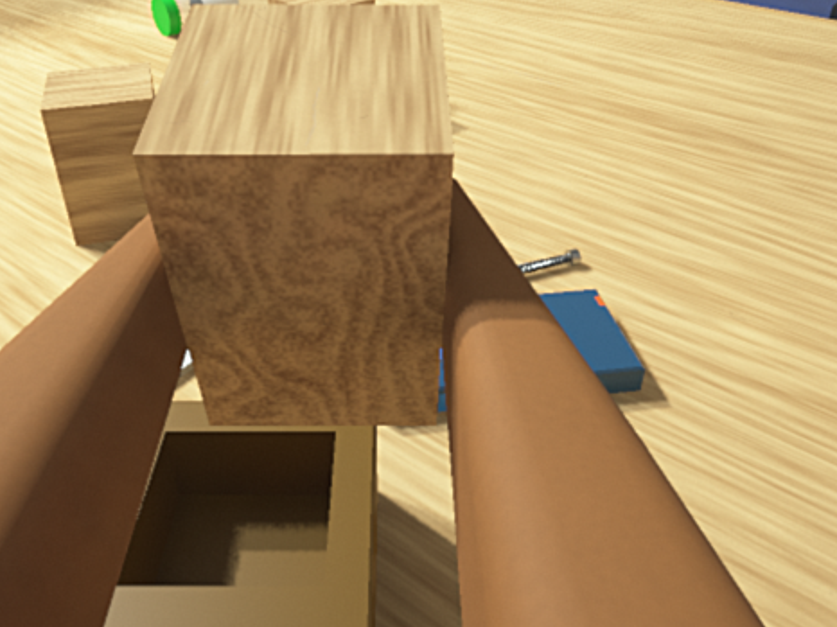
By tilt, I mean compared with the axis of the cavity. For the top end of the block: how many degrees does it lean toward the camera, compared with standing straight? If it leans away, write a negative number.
+10°

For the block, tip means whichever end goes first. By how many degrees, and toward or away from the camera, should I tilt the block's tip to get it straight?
10 degrees, toward the camera.

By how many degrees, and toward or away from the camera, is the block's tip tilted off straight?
10 degrees, away from the camera.

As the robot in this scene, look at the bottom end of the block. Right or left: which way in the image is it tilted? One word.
right

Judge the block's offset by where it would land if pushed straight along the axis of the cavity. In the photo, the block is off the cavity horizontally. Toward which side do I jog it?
The left side

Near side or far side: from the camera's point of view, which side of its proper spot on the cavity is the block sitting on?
Far side
